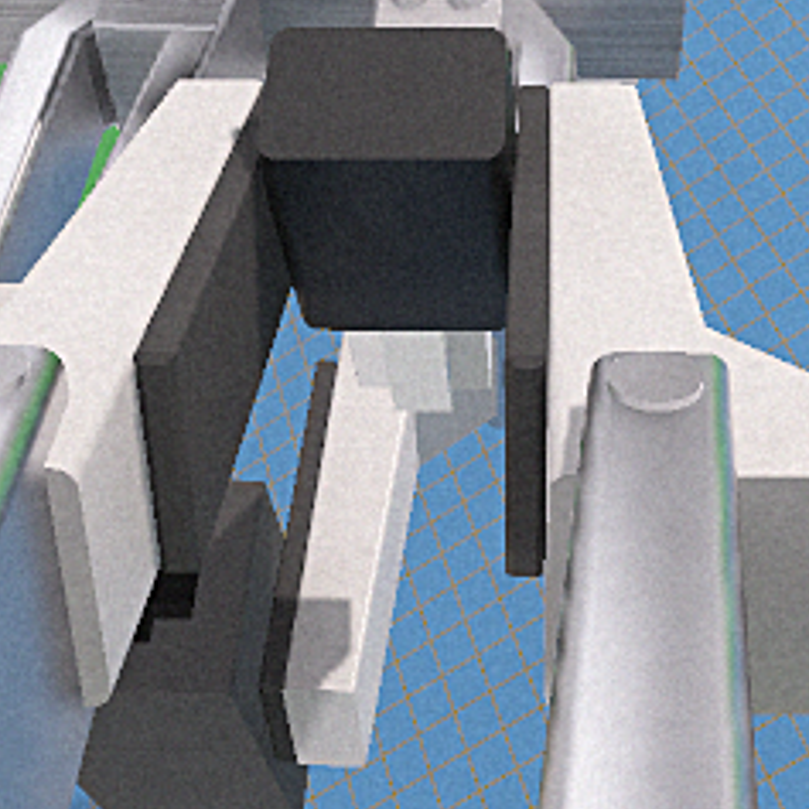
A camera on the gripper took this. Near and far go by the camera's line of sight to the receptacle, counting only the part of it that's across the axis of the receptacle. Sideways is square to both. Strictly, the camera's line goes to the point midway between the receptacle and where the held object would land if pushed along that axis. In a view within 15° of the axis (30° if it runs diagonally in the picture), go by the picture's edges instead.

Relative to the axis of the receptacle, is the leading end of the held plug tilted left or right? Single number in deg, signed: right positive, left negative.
1

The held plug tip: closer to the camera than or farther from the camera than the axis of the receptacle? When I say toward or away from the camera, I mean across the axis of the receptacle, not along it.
Farther

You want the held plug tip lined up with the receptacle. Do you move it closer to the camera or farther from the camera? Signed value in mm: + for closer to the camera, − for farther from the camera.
6

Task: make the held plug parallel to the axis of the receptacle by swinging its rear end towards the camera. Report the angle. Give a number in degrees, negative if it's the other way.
-2

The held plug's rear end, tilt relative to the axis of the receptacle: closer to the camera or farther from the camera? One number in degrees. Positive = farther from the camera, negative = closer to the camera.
-2

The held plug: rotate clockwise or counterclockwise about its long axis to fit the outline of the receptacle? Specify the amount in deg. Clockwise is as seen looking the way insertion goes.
Clockwise, 1°

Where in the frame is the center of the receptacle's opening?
(131, 580)

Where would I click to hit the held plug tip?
(426, 356)

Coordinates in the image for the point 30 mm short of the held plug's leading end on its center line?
(396, 163)

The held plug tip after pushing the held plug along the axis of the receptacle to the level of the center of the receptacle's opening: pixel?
(433, 408)

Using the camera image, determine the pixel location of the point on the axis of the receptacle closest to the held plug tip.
(104, 535)
